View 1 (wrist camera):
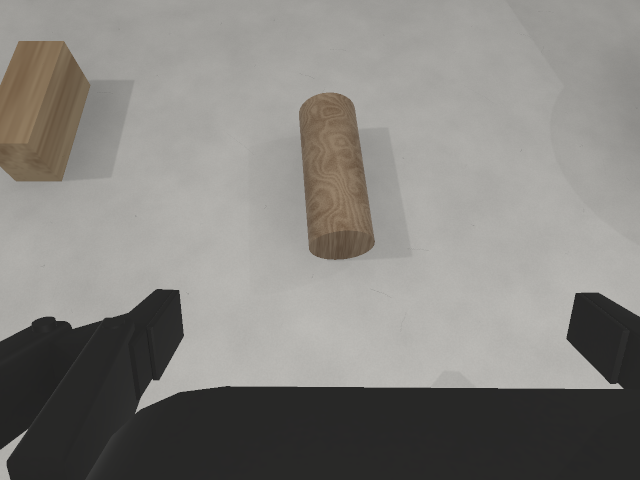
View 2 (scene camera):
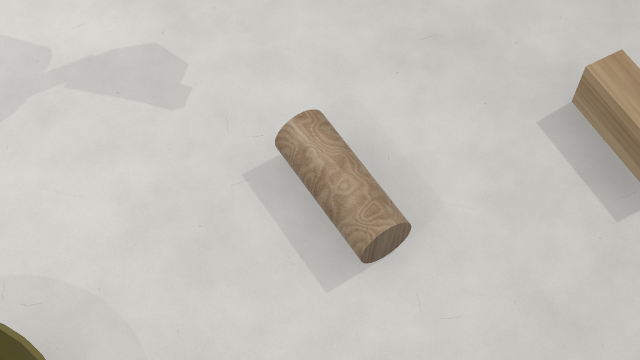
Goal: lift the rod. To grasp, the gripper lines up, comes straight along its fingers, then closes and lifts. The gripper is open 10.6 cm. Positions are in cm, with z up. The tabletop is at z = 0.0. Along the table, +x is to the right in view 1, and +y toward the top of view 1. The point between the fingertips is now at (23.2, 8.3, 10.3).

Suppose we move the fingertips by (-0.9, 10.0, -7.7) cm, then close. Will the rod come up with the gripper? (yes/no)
yes
